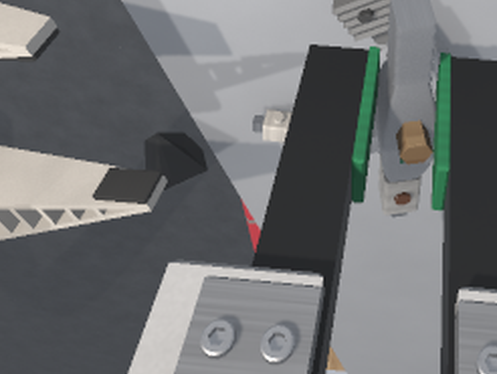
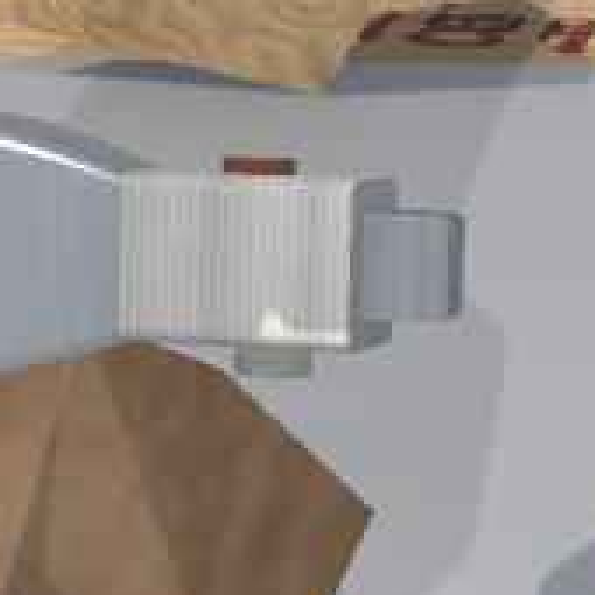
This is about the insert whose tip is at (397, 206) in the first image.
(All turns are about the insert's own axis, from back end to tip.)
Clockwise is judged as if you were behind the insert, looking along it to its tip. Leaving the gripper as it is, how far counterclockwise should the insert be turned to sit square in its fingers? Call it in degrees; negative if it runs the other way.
-14
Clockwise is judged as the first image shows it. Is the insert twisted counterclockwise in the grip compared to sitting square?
Yes
